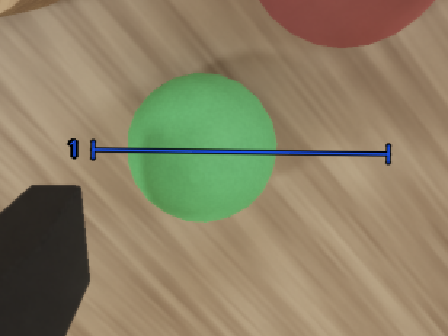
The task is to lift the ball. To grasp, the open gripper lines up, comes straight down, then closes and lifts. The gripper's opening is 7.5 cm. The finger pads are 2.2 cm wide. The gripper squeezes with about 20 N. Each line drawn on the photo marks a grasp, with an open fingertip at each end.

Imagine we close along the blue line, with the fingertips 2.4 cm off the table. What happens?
It's held firmly, and lifts cleanly.
